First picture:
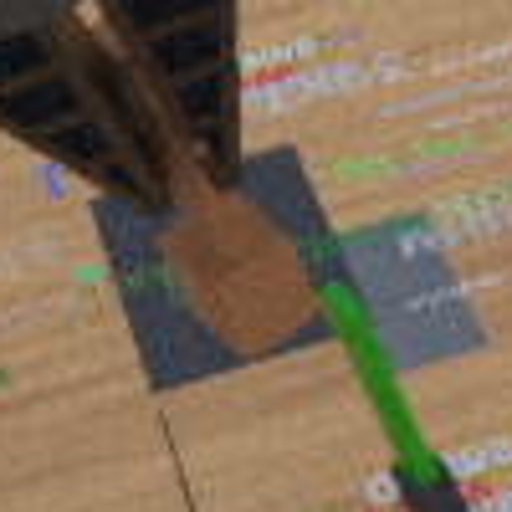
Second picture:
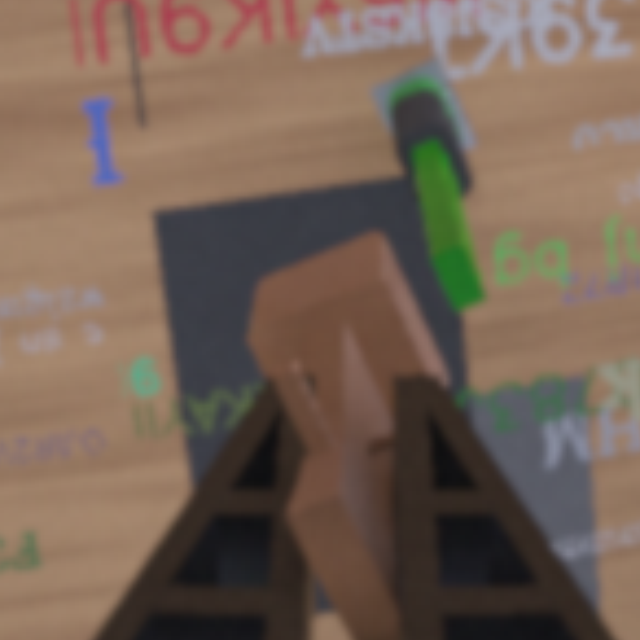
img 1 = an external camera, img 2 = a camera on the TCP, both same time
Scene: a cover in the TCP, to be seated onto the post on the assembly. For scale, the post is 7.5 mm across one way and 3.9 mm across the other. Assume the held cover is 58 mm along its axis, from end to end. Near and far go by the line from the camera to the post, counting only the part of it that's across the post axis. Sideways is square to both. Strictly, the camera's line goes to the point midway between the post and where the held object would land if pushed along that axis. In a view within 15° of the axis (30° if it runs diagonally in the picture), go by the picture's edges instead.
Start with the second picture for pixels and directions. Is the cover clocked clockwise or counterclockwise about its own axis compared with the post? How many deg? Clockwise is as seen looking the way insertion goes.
clockwise, 1 degree
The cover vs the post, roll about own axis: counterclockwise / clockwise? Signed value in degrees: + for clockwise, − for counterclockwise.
+1
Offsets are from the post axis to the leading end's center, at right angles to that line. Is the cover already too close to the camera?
No
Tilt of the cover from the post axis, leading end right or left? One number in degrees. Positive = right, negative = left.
0
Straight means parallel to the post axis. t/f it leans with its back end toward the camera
true
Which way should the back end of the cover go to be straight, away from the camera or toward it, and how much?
Away from the camera, 3 degrees.
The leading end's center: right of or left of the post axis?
left
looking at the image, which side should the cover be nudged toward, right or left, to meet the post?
right
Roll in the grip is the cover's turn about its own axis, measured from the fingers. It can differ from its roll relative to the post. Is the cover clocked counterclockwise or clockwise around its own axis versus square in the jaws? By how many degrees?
counterclockwise, 24 degrees
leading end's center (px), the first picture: (259, 313)
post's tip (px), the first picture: (337, 297)
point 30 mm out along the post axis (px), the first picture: (275, 168)
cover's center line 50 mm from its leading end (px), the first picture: (138, 80)
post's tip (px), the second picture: (459, 278)
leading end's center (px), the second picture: (352, 329)
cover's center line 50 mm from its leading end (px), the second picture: (351, 532)
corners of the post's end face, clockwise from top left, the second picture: (429, 256), (462, 242), (488, 300), (456, 314)
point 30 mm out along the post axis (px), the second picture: (483, 385)
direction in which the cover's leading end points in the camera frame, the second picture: [0.00, -0.13, 0.99]
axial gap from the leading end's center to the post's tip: 5.9 mm
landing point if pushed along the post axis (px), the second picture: (351, 309)
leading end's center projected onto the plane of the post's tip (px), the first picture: (271, 337)
